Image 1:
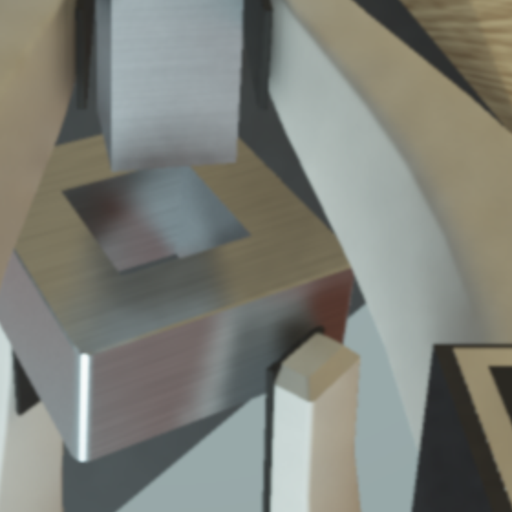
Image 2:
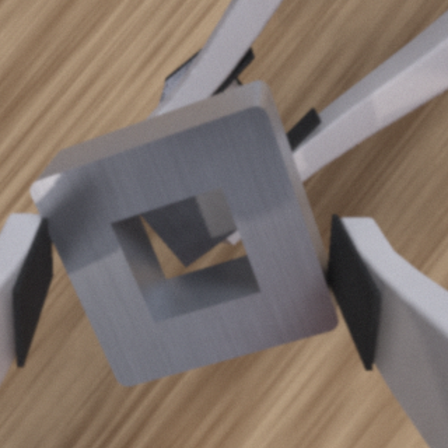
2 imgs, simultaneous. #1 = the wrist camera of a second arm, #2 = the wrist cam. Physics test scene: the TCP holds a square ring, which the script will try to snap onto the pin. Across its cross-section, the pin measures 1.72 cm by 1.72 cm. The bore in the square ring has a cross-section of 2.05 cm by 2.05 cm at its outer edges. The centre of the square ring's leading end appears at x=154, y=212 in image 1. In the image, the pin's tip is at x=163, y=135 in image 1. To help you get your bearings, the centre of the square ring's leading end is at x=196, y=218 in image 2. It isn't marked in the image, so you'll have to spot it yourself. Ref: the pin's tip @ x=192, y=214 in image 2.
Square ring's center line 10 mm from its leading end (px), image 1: x=151, y=266
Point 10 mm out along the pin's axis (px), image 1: x=162, y=194
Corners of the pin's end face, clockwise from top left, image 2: x=133, y=207, x=198, y=157, x=250, y=220, x=185, y=268
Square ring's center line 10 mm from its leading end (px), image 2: x=191, y=238
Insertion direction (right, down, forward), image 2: [0.05, -0.40, 0.91]
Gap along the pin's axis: 11.2 mm
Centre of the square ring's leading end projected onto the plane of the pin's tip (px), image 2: x=197, y=200
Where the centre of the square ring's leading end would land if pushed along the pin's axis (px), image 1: x=155, y=146

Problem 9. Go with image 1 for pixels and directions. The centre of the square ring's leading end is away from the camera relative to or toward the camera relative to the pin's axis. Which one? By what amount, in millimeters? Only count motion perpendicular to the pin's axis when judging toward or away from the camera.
3.1 mm toward

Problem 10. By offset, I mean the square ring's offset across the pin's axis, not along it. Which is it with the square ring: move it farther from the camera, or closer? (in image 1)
Move it farther from the camera, 3.1 mm.

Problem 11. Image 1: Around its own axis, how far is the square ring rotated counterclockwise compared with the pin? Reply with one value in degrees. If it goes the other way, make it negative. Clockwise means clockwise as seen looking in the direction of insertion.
-18

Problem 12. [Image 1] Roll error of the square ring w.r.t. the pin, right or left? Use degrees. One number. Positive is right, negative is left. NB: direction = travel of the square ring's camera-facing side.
+18

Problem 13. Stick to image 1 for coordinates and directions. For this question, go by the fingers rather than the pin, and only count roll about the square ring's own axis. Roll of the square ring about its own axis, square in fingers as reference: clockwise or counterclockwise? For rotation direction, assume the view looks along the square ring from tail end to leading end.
Counterclockwise

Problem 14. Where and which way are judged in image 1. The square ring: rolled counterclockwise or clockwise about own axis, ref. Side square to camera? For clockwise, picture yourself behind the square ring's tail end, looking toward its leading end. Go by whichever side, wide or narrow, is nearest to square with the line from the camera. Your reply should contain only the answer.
Clockwise

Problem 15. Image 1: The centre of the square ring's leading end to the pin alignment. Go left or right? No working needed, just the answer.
Right

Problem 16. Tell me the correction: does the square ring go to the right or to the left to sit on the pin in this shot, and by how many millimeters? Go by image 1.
To the right, 1.1 millimeters

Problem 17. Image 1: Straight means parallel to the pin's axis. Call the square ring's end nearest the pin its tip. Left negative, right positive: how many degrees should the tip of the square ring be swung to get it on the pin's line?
-2°

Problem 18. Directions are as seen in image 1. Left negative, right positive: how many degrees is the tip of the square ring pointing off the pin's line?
2°

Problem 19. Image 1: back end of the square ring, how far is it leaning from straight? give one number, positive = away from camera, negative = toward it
+3°

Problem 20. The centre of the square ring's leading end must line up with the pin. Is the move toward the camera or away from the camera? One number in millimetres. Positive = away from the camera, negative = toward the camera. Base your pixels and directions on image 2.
+3.1

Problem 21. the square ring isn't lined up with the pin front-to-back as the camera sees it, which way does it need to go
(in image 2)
back, away from the camera
